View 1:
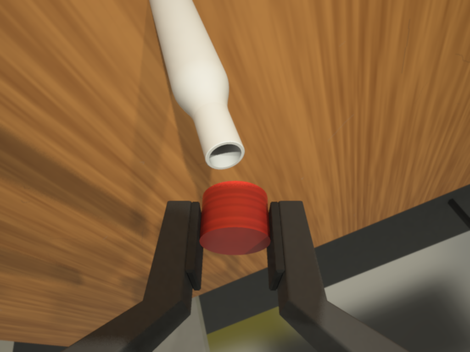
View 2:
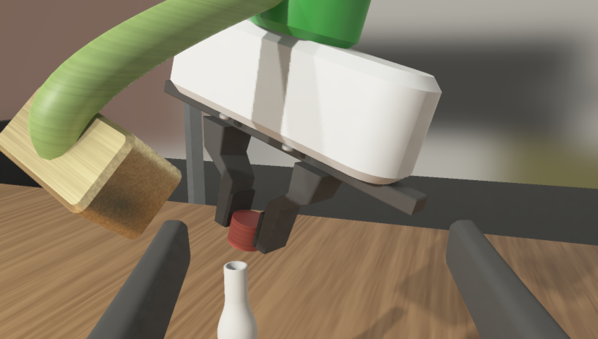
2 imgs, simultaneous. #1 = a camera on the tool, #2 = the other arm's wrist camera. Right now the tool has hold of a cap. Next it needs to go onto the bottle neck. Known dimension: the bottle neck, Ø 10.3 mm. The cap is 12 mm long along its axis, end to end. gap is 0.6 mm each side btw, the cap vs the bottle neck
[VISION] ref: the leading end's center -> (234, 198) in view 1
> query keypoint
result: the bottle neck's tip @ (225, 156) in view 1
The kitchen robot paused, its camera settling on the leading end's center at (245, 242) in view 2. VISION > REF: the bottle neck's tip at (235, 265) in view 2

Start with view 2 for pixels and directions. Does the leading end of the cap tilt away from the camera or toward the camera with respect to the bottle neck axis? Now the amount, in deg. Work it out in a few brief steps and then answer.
Leading end at (245, 242)
10 mm back along its center line: (250, 222)
If it were straight, that would be at (244, 220)
The difference has a component of 1.1 px toward the camera
At about 0.74 px/mm, that's 1.1 / 0.74 = 1.5 mm
Its tail end leans asin(1.5 / 10) = 9° that way, so its leading end points away from the camera
Answer: Away, 9 degrees

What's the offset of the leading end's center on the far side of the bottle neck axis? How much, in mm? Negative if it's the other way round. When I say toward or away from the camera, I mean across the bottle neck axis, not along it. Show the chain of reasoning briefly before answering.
View 2: leading end at (245, 242), bottle neck at (235, 265)
View 1: leading end at (234, 198), bottle neck at (225, 156)
Let g be the gap along the axis, d the offset away from view 2's camera, and s the offset to the right in view 2
s ≈ 4.3 mm
In view 2 it looks 9.9 mm out along the axis: 0.91 g + 0.4 d = 9.9
In view 1 it looks -1.3 mm across the axis (right is positive): 0.55 d - 0.83 s = -1.3
Solving: g = 9.1 mm, d = 4.1 mm
Answer: 4.1

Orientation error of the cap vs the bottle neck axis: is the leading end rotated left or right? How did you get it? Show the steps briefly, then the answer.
Leading end at (245, 242)
10 mm back along its center line: (250, 222)
If it were straight, that would be at (244, 220)
The difference has a component of 5.5 px right
At about 2.32 px/mm, that's 5.5 / 2.32 = 2.4 mm
Its tail end leans asin(2.4 / 10) = 14° that way, so its leading end points left
Answer: Left
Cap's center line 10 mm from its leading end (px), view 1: (234, 235)
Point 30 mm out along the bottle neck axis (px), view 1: (264, 266)
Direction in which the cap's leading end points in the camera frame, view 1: [0.00, -0.82, 0.57]
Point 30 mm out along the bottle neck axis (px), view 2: (233, 198)
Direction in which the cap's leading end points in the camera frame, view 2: [-0.26, 0.91, 0.32]
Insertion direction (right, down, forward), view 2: [0.00, 0.98, 0.21]
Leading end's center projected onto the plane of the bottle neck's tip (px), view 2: (245, 261)
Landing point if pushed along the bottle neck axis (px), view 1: (225, 171)
